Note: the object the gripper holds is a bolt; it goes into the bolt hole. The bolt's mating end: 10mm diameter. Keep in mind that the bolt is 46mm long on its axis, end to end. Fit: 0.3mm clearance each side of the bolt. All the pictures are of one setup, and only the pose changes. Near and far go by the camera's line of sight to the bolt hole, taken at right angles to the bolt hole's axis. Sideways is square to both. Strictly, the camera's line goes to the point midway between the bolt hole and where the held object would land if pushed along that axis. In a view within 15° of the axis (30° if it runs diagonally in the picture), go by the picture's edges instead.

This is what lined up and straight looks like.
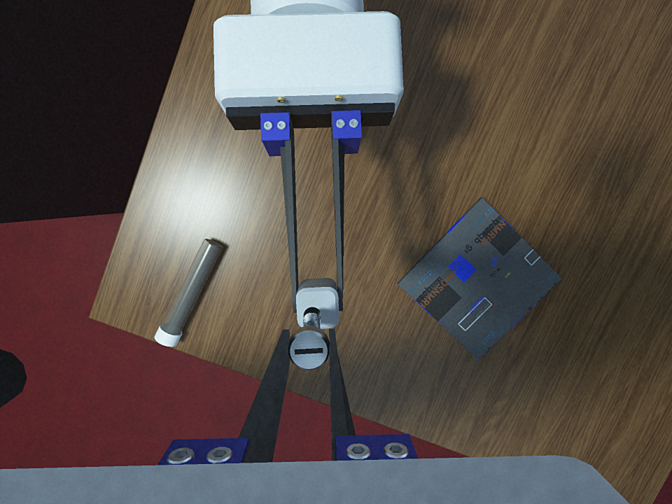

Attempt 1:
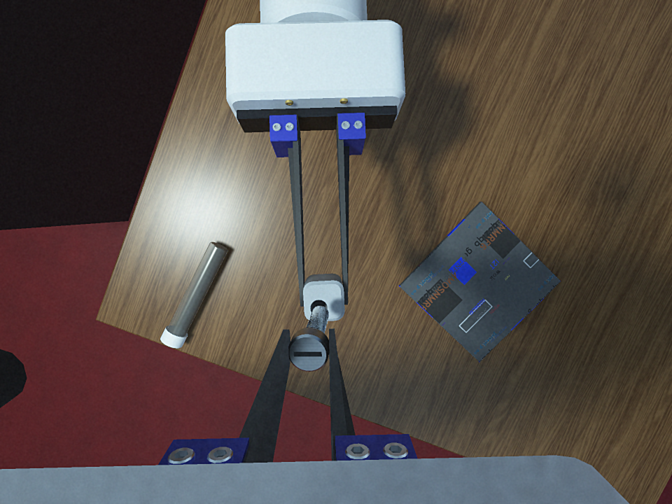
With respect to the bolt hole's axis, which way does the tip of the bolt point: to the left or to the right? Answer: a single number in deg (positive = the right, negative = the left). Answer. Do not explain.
+7
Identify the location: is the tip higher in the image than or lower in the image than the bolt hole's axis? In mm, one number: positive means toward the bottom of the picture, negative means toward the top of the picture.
-1.9
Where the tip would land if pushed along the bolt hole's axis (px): (320, 305)
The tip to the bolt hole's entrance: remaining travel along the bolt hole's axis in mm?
Unclear from nearly end-on: about 8 to 35 mm. A look from the side would settle it.

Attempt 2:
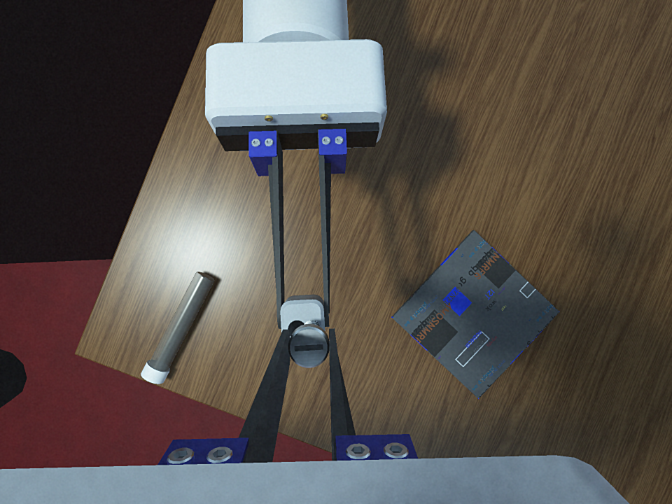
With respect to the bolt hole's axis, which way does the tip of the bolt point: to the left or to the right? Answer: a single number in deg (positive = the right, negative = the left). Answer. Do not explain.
0
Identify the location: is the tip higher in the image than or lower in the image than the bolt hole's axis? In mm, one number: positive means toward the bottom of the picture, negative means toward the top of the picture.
-0.9
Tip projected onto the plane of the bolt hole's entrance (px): (312, 327)
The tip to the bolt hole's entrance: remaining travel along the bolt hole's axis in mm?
Unclear from nearly end-on: about 0 to 16 mm. A look from the side would settle it.

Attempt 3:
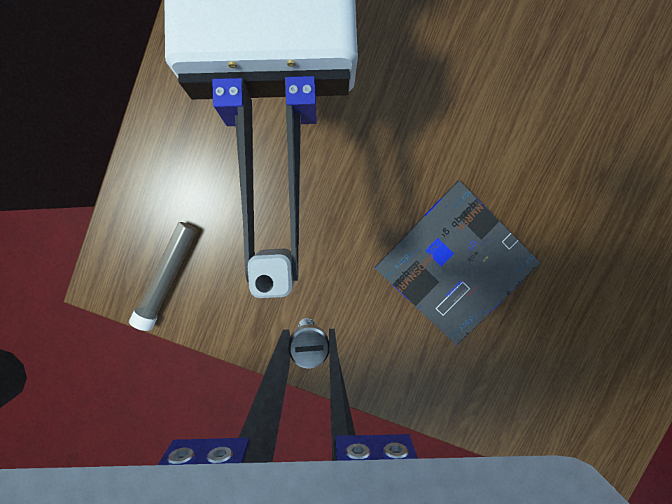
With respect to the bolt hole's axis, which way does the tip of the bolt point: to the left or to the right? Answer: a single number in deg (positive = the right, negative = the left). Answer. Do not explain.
-2
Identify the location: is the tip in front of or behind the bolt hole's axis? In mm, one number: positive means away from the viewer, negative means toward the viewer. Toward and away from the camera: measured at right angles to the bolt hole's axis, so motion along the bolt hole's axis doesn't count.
+12.7
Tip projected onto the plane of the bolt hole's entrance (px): (307, 320)
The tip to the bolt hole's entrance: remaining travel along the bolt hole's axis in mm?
Unclear from nearly end-on: about 0 to 24 mm. A look from the side would settle it.
